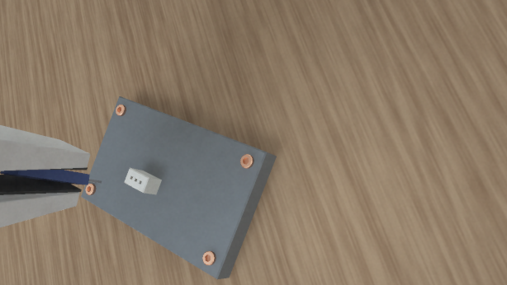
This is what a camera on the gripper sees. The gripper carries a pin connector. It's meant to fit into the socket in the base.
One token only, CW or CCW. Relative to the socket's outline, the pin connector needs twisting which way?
CW

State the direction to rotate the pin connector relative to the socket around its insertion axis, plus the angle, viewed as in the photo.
clockwise, 18°

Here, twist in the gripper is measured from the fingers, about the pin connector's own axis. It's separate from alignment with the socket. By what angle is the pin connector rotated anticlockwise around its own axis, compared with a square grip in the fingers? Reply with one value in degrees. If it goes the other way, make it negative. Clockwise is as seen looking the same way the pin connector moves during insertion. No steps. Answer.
18

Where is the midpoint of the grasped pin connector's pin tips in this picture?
[95, 181]

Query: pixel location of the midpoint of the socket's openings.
[135, 179]

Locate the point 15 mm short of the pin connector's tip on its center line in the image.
[56, 175]

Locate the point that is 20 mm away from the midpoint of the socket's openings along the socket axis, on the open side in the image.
[91, 171]

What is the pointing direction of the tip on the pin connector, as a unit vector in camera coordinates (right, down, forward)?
[0.41, 0.15, 0.90]

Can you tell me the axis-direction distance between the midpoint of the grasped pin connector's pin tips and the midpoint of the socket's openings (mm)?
17

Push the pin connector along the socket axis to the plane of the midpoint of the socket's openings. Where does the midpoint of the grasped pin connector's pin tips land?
[132, 187]
